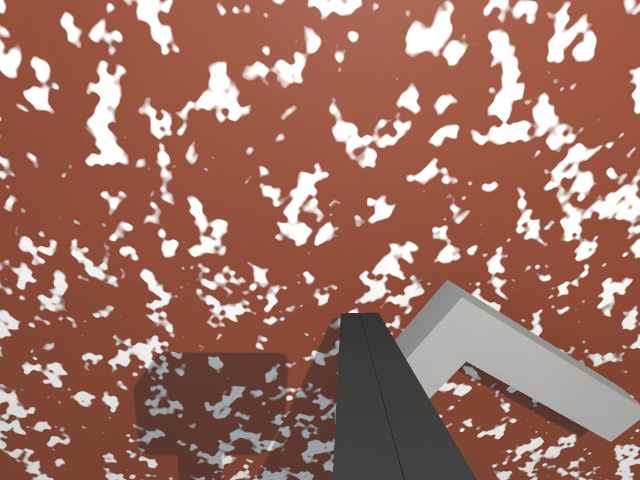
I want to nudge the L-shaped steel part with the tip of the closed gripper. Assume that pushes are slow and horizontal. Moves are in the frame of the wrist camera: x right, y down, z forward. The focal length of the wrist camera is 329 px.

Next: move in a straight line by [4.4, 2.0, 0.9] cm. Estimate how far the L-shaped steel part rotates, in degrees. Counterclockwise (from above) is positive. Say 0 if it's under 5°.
0

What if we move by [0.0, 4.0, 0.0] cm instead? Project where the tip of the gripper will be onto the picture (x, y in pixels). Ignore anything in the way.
[358, 423]

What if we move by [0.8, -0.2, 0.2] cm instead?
[378, 316]

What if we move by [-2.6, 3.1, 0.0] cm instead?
[292, 399]
